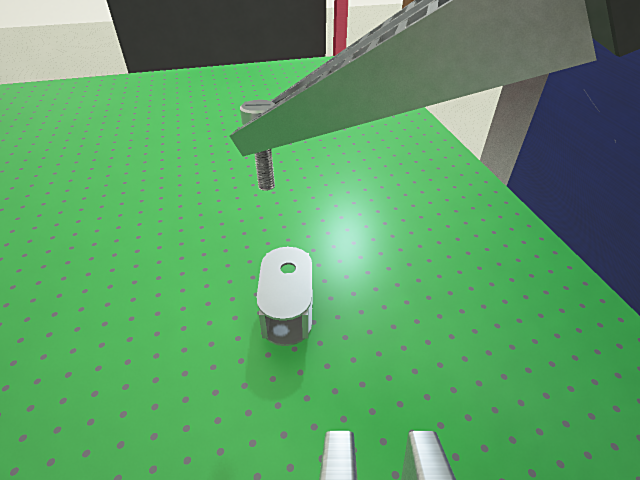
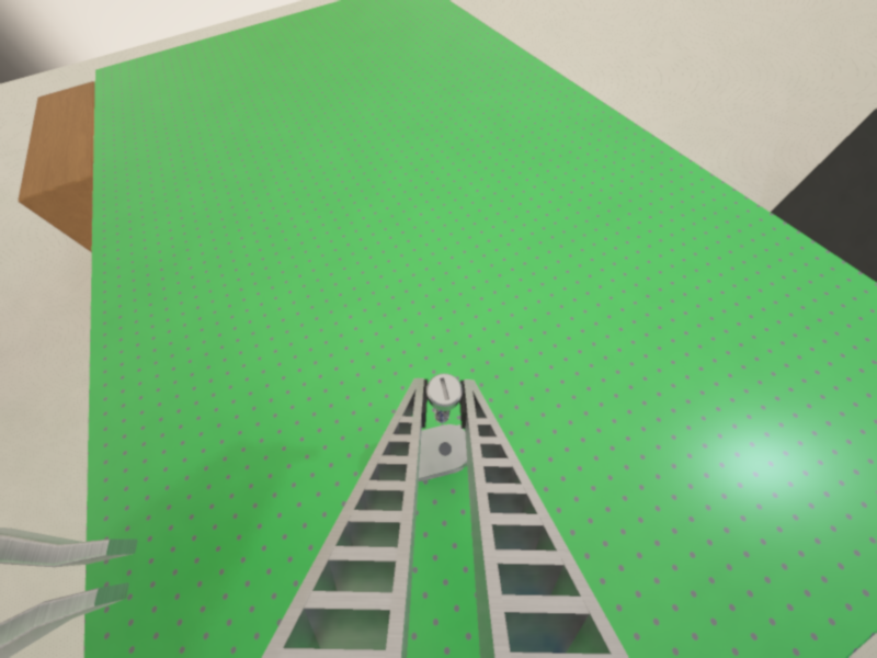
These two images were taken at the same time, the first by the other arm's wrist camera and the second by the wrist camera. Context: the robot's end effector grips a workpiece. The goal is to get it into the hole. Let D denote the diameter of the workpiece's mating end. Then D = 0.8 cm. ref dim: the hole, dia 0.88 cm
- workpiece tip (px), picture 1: (266, 187)
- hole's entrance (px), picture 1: (288, 268)
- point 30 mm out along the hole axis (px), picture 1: (285, 226)
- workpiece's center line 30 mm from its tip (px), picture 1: (260, 125)
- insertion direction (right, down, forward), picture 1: [-0.01, 0.74, 0.68]
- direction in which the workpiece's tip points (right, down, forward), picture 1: [0.02, 0.80, 0.60]
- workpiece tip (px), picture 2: (441, 416)
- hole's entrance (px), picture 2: (445, 448)
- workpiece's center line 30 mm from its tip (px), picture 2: (443, 396)
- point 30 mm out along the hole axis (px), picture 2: (442, 440)
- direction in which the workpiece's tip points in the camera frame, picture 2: [-0.02, 0.51, 0.86]
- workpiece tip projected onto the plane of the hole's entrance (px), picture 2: (446, 435)
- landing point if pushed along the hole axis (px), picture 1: (274, 264)
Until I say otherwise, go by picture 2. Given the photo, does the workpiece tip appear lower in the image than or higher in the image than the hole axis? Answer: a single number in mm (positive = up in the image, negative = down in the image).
8.3
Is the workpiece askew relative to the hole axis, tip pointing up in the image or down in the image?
down
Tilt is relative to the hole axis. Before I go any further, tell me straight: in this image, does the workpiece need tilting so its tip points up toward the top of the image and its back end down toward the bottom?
Yes
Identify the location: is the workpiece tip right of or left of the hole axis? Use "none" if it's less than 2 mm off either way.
none
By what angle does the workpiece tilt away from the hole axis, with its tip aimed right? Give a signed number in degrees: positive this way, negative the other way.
-5
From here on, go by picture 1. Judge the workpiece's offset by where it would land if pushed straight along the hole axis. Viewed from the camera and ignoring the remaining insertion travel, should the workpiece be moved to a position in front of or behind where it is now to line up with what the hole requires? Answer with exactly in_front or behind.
in_front
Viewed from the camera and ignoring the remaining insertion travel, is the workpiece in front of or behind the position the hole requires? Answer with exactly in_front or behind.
behind
